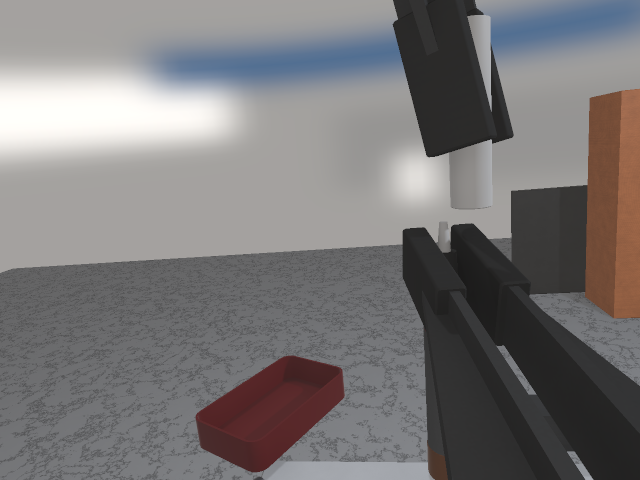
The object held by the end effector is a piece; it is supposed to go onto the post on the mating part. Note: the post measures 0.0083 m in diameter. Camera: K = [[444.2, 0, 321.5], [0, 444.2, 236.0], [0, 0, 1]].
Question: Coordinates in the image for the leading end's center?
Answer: (471, 206)
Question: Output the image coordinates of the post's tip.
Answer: (443, 222)
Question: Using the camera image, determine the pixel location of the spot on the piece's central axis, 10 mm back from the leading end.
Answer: (470, 173)
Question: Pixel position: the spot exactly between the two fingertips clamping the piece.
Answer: (472, 146)
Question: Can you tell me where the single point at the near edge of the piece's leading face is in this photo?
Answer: (471, 209)
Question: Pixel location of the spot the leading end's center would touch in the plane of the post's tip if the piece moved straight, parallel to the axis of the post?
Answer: (471, 218)
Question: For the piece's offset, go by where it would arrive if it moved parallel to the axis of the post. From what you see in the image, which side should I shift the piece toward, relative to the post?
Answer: The left
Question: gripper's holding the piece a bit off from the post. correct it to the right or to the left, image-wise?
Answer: to the left
